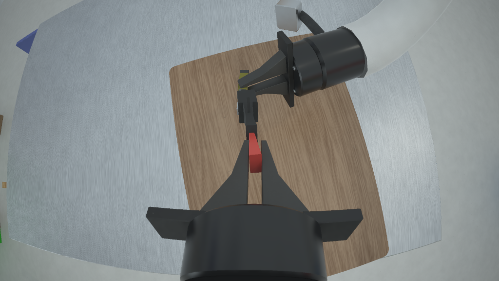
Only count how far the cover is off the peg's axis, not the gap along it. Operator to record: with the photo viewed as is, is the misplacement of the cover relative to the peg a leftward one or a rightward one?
Rightward
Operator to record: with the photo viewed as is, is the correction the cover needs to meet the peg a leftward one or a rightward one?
Leftward
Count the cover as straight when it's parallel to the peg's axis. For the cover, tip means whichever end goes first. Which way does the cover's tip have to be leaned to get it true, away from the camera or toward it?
Toward
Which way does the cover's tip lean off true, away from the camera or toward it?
Away
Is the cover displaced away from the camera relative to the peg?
No
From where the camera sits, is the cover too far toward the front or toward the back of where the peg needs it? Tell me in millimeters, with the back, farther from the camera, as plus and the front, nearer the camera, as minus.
-30 mm
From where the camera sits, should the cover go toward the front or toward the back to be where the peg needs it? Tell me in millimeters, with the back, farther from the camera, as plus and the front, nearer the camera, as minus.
+30 mm
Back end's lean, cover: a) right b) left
a
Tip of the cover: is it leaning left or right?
Left.
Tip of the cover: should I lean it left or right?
Right.
